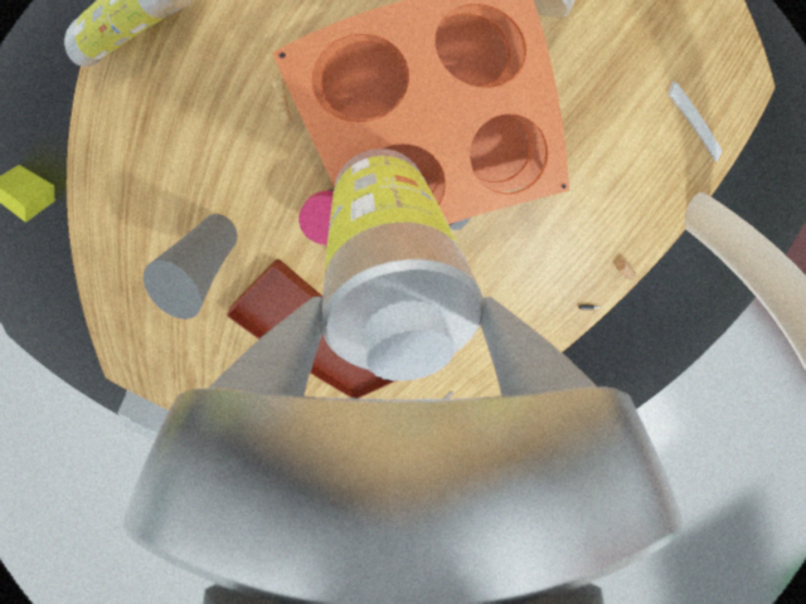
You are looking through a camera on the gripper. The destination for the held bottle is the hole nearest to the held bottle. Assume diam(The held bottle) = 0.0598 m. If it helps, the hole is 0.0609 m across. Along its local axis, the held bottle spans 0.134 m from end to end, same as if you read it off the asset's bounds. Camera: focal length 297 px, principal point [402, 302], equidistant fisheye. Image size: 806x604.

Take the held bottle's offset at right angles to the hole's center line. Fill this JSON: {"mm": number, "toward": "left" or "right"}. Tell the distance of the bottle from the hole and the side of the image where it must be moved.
{"mm": 16.2, "toward": "right"}
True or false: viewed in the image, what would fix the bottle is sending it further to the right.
True
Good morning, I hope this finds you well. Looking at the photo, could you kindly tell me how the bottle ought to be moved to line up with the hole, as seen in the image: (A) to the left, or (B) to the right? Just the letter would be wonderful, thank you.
B
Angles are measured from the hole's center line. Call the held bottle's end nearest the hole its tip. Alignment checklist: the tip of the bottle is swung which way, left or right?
left
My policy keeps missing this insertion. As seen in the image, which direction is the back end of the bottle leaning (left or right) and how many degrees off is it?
Right, 4 degrees
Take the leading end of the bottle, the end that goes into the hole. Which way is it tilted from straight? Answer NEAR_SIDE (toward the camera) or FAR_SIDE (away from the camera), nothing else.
NEAR_SIDE
